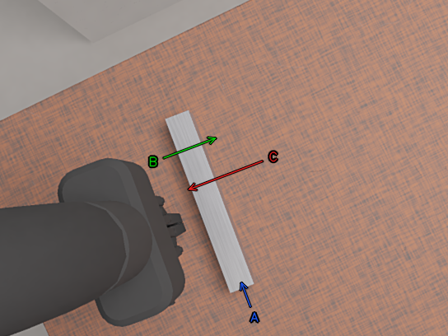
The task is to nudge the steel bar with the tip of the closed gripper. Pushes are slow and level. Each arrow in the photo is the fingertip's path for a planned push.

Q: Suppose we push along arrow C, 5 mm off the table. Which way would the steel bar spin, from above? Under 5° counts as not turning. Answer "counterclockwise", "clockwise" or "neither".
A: counterclockwise
